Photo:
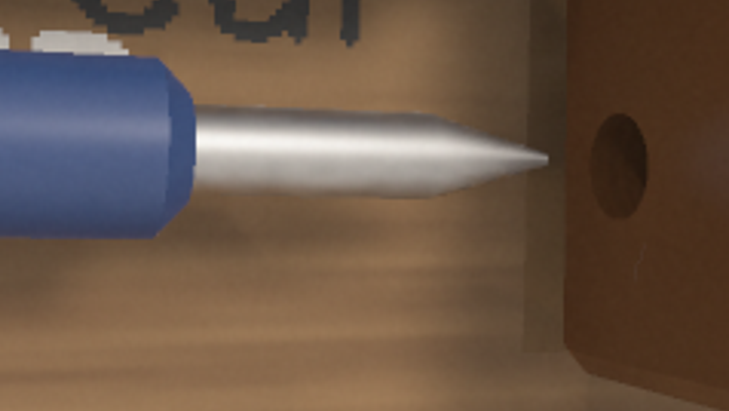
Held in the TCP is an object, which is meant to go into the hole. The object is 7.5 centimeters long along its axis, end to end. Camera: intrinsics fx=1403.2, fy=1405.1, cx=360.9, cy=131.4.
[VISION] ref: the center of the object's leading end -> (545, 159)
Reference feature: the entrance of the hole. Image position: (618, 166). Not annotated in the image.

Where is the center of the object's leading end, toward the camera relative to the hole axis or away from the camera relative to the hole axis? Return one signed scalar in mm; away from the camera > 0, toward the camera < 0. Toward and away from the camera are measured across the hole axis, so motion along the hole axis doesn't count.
0.0
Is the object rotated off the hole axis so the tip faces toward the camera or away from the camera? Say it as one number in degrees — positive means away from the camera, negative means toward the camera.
-4
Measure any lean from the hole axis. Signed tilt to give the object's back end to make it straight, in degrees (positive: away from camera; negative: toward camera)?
-4°
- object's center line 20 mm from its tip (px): (259, 151)
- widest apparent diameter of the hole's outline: 106 px
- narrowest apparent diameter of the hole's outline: 58 px
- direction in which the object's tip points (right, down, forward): [0.95, 0.03, 0.31]
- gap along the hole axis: 5.8 mm
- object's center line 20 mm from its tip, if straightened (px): (266, 155)
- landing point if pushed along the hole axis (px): (618, 160)
